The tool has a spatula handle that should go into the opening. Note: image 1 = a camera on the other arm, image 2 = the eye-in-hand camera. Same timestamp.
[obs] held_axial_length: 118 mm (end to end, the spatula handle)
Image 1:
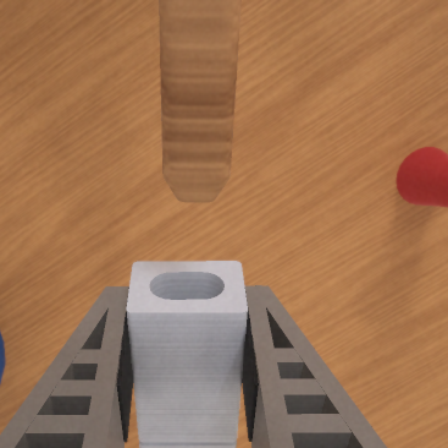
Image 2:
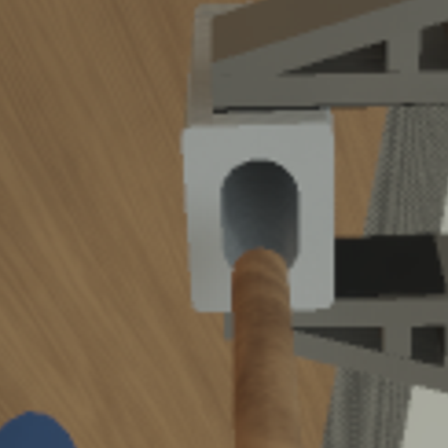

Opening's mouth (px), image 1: [186, 285]
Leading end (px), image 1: [196, 197]
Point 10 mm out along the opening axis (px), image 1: [186, 239]
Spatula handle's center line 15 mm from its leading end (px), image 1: [197, 107]
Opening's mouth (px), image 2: [260, 221]
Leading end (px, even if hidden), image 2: [259, 282]
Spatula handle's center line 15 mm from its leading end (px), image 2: [263, 354]
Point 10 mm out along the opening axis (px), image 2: [260, 262]
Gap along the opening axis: 18 mm
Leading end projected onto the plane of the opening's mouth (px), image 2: [259, 207]
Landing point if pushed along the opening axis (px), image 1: [195, 285]
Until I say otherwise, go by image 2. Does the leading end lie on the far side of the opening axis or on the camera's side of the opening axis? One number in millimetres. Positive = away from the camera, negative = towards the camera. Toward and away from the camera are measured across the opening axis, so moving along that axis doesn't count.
-2
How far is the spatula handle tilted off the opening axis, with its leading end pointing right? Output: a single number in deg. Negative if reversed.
-1.2
